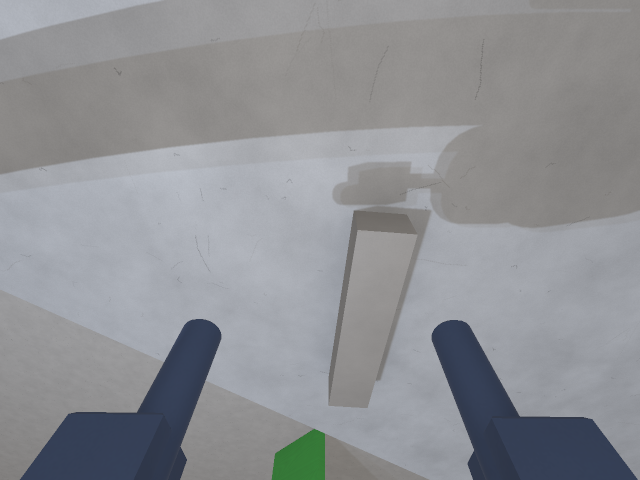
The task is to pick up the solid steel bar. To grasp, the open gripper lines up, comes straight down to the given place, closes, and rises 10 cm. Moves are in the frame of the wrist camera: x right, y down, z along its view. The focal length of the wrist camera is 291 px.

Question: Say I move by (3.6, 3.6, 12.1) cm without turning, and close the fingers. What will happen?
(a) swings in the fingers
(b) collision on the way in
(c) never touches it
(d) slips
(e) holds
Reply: e

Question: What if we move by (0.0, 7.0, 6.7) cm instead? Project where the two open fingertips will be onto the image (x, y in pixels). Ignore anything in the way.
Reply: (259, 411) and (388, 412)

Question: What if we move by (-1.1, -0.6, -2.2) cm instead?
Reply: (160, 335) and (420, 336)

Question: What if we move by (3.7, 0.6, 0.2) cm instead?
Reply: (319, 345) and (525, 346)

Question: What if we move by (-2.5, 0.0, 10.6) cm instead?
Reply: (236, 286) and (342, 286)

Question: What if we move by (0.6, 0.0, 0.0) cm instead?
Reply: (238, 330) and (446, 331)

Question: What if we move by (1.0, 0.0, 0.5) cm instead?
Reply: (252, 326) and (451, 327)

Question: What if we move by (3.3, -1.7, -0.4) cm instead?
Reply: (310, 288) and (529, 289)

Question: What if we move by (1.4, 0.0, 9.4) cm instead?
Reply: (287, 288) and (399, 289)
